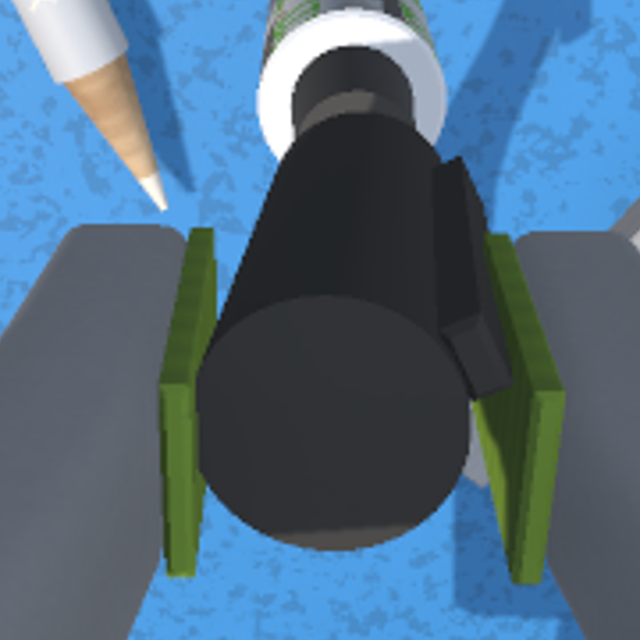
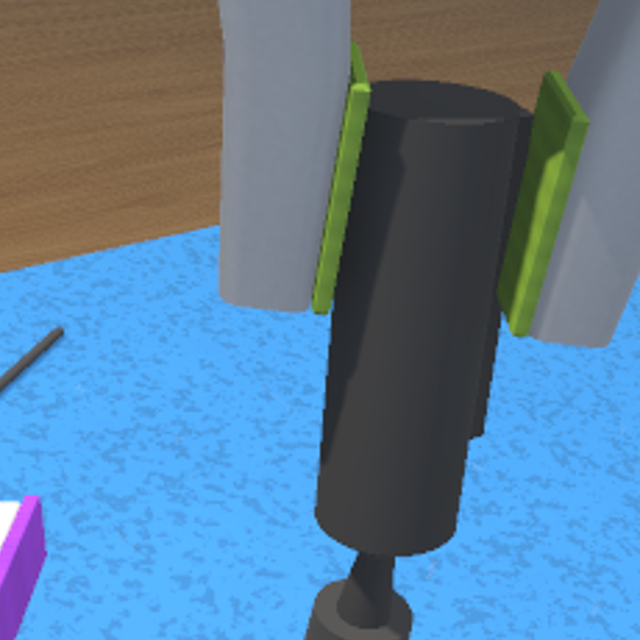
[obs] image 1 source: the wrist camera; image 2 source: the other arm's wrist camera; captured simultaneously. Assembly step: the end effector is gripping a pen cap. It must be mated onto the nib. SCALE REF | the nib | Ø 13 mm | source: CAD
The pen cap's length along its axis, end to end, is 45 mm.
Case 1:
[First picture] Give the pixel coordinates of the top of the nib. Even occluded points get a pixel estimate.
(359, 185)
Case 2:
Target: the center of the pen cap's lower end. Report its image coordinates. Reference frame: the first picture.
(361, 199)
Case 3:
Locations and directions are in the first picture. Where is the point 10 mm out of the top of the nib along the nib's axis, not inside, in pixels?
(363, 229)
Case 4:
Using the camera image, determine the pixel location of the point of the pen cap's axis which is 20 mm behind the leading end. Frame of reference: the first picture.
(350, 276)
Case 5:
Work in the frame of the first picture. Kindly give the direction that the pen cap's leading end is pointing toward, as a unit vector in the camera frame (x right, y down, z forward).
[0.10, -0.39, 0.92]
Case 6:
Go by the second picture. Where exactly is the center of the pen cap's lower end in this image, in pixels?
(385, 519)
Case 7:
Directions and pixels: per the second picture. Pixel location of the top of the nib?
(378, 548)
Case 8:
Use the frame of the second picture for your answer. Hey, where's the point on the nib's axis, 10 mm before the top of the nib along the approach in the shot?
(395, 475)
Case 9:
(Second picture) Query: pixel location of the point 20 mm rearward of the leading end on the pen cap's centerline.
(405, 352)
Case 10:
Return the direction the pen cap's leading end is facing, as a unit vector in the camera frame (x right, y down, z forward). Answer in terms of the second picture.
[-0.07, 0.84, 0.53]
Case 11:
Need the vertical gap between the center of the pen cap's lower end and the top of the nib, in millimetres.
3.9 mm
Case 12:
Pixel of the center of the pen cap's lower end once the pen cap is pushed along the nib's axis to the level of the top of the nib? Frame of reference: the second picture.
(378, 547)
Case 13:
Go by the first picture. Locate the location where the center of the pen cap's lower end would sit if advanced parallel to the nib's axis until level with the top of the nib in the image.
(359, 183)
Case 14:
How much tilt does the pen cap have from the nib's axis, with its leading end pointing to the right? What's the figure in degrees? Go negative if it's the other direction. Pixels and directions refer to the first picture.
4
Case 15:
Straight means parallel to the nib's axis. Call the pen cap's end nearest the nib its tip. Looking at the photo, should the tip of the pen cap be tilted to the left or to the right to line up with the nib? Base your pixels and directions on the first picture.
To the left.
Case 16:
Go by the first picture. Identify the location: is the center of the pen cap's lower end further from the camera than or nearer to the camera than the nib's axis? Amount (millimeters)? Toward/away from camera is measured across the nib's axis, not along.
Nearer, 0.1 mm
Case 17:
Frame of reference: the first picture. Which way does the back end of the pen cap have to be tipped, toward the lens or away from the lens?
Away from the lens
